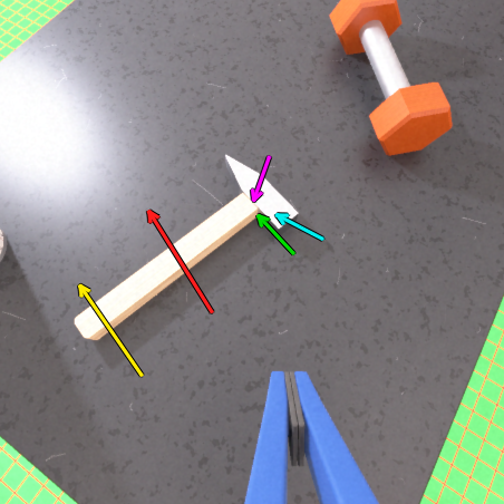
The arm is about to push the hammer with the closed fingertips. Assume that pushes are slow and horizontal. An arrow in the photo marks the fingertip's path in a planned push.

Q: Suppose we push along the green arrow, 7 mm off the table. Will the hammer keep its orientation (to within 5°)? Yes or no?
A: Yes
